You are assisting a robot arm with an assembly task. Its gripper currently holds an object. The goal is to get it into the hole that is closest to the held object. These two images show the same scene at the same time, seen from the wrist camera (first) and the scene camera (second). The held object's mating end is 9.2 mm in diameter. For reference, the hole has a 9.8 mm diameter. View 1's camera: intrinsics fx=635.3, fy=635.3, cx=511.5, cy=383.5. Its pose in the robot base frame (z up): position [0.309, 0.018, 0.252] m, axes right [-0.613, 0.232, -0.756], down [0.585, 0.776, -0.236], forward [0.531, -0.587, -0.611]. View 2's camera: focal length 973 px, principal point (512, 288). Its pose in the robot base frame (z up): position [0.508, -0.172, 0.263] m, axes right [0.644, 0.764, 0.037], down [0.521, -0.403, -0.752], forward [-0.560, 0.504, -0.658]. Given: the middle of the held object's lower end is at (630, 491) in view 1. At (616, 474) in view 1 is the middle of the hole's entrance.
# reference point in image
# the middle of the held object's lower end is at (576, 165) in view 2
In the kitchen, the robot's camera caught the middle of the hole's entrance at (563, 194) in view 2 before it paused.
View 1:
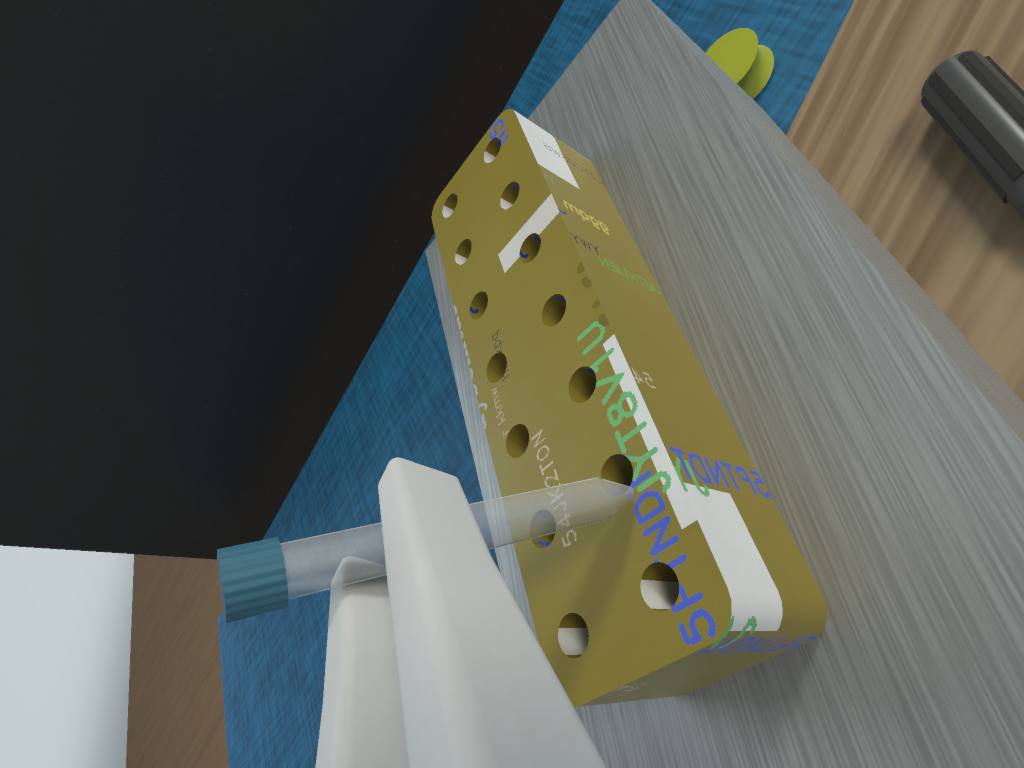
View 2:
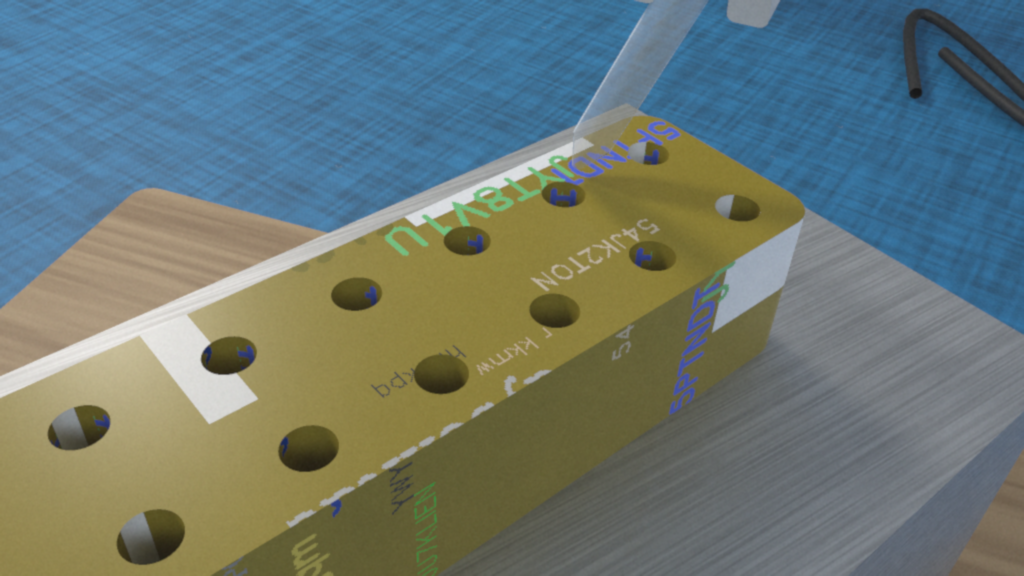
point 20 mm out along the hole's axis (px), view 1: (555, 460)
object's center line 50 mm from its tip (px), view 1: (416, 541)
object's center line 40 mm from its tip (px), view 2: (662, 27)
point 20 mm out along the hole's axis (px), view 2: (570, 115)
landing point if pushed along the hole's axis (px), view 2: (575, 175)
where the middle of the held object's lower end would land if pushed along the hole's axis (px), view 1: (638, 493)

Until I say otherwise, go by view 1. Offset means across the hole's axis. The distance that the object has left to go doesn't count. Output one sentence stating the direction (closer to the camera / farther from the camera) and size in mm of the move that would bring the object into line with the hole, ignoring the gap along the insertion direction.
Move it 7 mm farther from the camera.

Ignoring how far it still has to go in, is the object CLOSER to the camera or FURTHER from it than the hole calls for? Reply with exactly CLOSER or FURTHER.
CLOSER

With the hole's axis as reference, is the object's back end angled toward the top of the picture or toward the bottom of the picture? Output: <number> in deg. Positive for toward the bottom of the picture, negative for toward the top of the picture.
20

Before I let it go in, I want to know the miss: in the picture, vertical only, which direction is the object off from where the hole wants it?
Down

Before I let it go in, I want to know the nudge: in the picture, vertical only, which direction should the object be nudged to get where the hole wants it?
Up

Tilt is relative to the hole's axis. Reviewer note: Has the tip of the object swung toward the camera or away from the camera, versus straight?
The tip has swung 10° toward the camera.

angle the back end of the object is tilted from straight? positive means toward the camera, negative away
-10°

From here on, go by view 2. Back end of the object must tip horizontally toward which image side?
Left
